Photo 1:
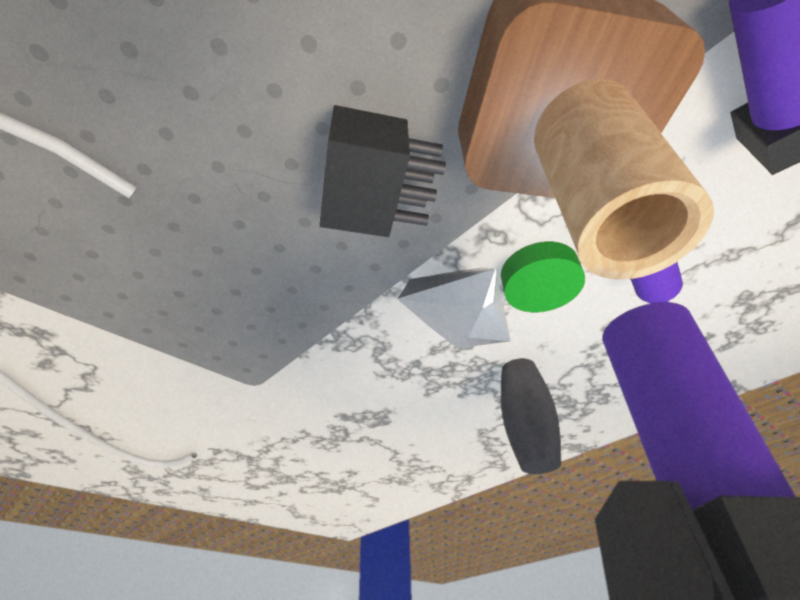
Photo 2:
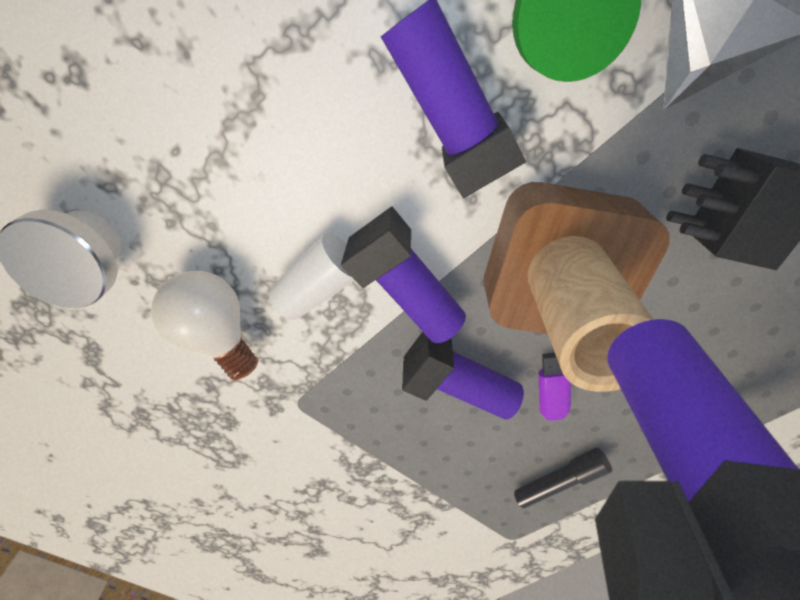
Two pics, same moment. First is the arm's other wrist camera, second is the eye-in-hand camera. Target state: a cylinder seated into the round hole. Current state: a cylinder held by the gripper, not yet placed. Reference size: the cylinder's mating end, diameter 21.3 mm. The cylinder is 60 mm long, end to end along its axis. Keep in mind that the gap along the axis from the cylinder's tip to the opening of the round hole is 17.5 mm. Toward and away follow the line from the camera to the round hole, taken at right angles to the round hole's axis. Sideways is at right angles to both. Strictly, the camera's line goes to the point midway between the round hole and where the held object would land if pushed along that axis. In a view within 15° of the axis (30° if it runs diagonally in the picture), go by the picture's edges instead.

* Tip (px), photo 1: (645, 329)
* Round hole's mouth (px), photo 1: (643, 235)
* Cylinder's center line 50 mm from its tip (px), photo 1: (748, 545)
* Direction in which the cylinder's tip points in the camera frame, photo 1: [-0.03, -0.75, 0.66]
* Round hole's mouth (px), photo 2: (611, 355)
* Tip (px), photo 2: (648, 351)
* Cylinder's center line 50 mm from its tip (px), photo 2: (767, 534)
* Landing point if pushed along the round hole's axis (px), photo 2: (624, 313)
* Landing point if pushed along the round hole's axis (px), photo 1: (622, 279)

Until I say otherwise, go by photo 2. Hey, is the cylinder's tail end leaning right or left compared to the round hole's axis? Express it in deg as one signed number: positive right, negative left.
0

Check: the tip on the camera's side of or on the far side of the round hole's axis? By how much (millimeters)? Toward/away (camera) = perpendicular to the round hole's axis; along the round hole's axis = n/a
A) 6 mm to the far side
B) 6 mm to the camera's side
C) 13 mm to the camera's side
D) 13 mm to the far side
C

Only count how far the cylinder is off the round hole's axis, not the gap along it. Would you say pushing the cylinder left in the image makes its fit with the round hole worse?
No

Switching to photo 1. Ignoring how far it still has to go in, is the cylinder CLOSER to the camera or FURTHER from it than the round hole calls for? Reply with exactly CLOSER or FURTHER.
FURTHER

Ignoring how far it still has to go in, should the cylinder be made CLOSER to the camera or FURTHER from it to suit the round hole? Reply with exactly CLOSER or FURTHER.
CLOSER
